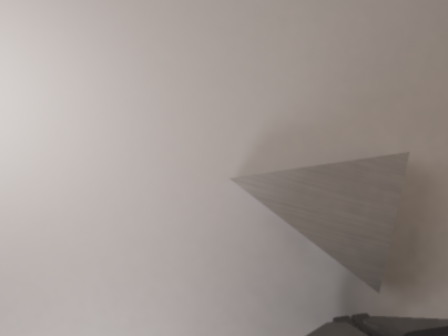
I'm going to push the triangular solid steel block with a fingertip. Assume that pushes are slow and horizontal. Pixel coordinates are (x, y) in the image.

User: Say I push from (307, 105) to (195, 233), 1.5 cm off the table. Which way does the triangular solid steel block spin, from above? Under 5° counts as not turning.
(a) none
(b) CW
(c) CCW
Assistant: c
